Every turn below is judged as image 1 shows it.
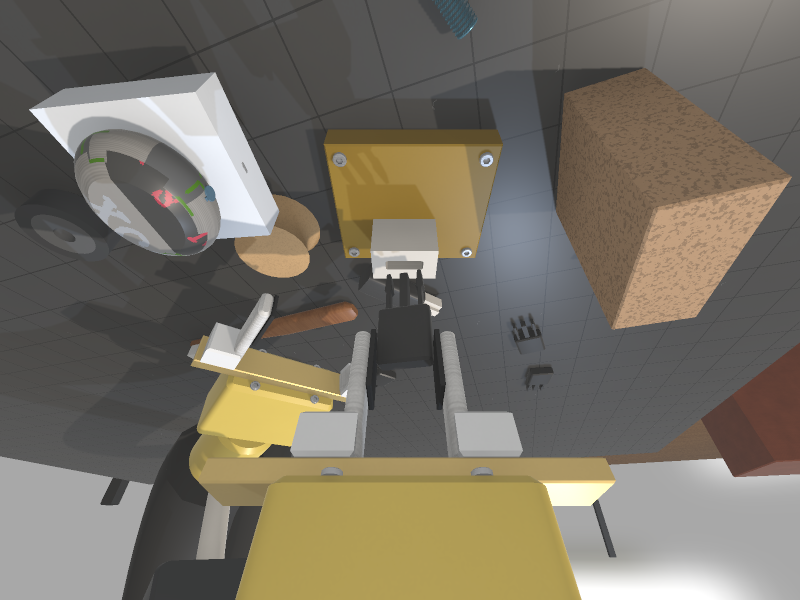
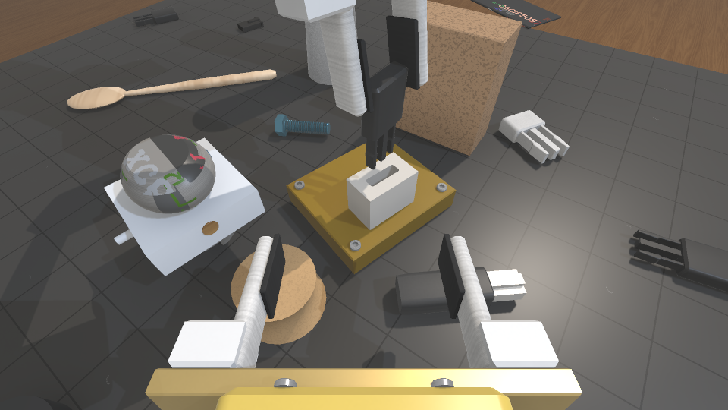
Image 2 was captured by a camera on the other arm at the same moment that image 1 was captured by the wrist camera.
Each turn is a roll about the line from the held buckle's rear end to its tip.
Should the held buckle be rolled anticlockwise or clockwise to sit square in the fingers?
clockwise
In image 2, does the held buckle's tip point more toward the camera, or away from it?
away
